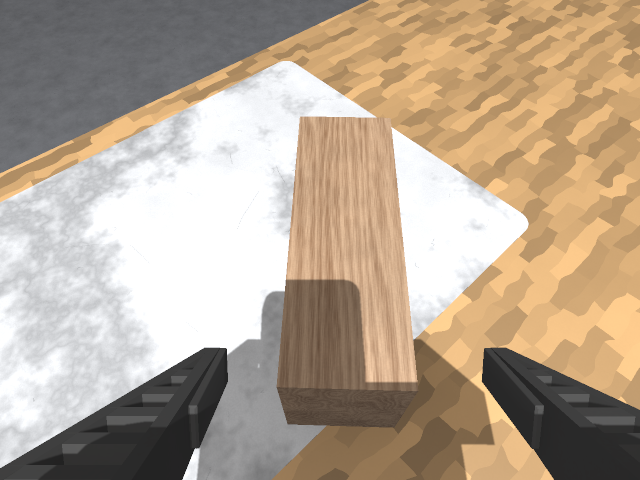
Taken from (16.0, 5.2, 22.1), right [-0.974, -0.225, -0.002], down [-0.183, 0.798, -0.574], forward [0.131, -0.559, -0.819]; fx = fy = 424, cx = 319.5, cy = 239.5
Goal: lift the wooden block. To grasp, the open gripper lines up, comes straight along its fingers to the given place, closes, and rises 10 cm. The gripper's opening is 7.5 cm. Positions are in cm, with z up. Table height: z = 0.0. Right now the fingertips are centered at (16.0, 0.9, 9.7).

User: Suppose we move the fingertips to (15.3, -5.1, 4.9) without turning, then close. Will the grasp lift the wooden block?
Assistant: No

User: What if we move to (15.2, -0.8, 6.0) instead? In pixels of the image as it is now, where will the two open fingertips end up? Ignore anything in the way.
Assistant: (279, 358) and (473, 358)

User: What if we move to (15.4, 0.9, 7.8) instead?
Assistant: (254, 387) and (482, 387)

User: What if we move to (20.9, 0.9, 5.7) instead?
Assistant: (128, 371) and (321, 371)

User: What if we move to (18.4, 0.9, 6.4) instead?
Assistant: (183, 380) and (387, 380)
